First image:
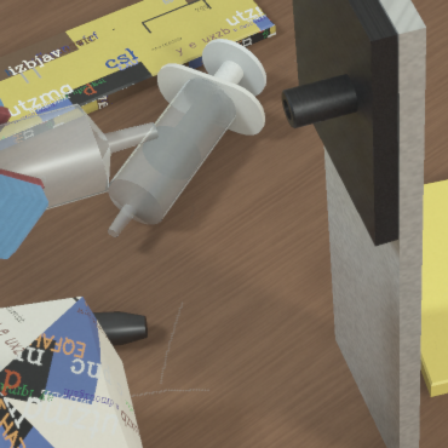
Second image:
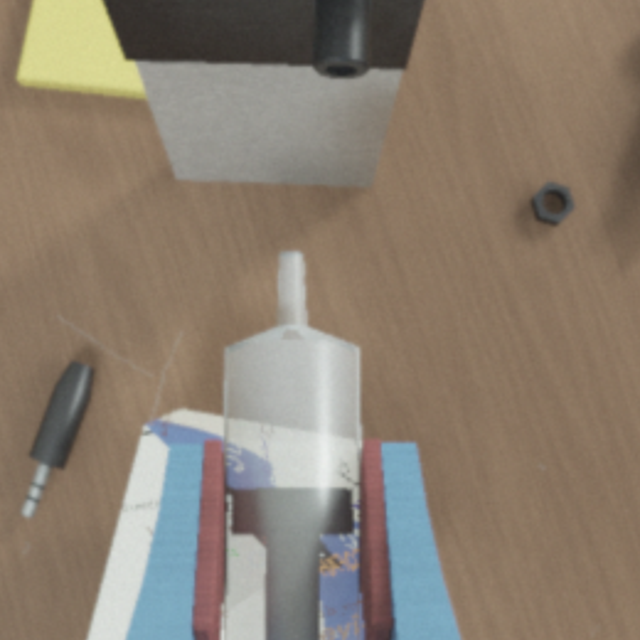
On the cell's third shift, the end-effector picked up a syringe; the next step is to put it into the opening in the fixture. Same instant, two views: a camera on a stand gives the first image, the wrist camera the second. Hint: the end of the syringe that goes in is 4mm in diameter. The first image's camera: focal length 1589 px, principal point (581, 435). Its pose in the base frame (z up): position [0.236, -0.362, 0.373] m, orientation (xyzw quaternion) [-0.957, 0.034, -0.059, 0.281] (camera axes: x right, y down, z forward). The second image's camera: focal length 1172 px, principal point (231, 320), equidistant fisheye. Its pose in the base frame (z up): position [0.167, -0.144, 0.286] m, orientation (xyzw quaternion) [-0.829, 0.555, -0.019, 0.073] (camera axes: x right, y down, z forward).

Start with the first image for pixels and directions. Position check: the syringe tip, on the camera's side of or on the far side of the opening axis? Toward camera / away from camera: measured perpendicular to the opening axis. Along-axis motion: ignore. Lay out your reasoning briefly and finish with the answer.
The first image: tip at (155, 130), opening at (287, 109)
The second image: tip at (291, 254), opening at (341, 70)
Let g be the gap along the axis, d the offset away from the first image's camera, and s the offset downward in the first image
s ≈ -2.7 mm
In the first image it looks 26.3 mm out along the axis: 0.98 g + 0.2 d = 26.3
In the second image it looks -6.0 mm across the axis (right is positive): -0.71 d + 0.7 s = -6.0
Solving: g = 25.7 mm, d = 5.8 mm
Answer: far side
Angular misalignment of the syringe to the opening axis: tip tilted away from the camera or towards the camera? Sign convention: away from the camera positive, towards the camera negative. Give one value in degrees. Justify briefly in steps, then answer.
If it were straight, the syringe would be seen about 83° from end-on
It's seen about 80° from end-on
Its rear end leans 83 - 80 = 3° towards the camera, so its tip points away from the camera
Answer: +3
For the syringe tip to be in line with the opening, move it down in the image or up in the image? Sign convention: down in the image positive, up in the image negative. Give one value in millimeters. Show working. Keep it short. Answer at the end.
Tip at (155, 130), opening at (287, 109)
Gap along the axis ≈ 25.7 mm
Pushed straight in, it lands at (278, 98)
Its miss has a component of 13.6 px up in the image
Scale that way ≈ 5.06 px/mm
Offset = 13.6 / 5.06 = 2.7 mm
Answer: +2.7
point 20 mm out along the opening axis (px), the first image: (191, 135)
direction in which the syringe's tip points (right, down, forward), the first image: [0.87, -0.34, 0.34]
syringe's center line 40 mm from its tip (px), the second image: (292, 555)
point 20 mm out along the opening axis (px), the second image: (337, 211)
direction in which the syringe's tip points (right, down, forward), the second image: [0.00, -0.99, 0.16]
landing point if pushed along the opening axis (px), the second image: (297, 74)
